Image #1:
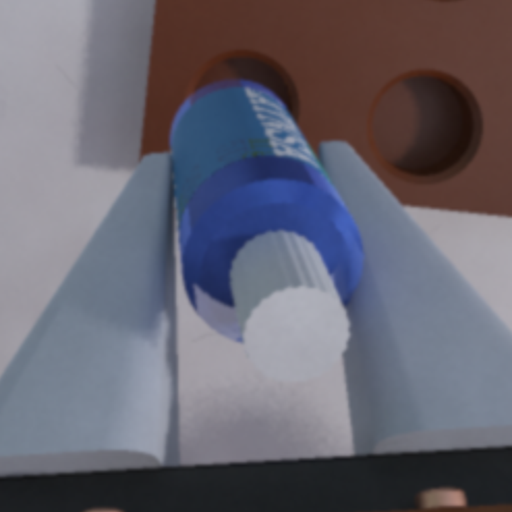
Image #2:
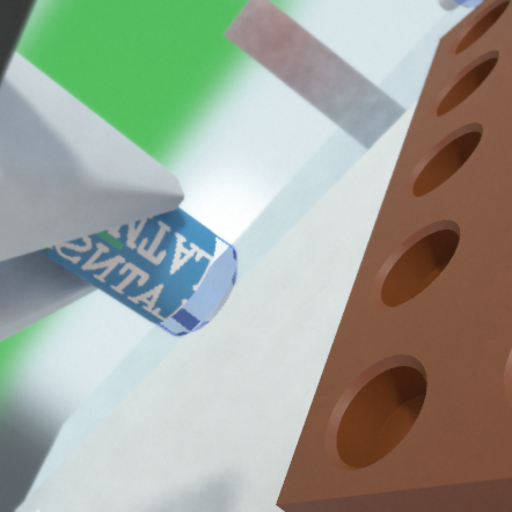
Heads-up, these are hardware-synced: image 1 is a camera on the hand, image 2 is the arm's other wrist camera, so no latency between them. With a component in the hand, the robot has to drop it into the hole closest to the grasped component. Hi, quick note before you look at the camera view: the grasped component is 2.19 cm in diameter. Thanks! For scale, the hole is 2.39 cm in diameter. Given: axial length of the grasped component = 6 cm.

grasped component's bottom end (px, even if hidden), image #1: (230, 135)
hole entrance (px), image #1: (241, 107)
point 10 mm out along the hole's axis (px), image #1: (242, 112)
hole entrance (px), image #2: (372, 409)
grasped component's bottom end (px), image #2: (207, 293)
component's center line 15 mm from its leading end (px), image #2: (149, 254)
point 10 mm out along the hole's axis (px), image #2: (334, 380)
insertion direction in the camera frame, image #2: [0.79, 0.61, 0.04]
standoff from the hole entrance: 41 mm
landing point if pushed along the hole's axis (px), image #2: (364, 414)
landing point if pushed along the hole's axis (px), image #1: (232, 108)
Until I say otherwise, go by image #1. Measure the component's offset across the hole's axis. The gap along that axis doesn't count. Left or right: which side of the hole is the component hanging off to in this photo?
left
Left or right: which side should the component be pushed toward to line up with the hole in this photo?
right
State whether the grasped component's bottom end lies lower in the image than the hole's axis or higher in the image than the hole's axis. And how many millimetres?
0 mm
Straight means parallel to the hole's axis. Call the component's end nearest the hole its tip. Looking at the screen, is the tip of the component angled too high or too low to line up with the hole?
Too high
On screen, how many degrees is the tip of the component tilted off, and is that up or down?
11°, up
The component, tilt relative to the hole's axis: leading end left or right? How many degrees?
7° left
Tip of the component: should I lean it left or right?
Right.
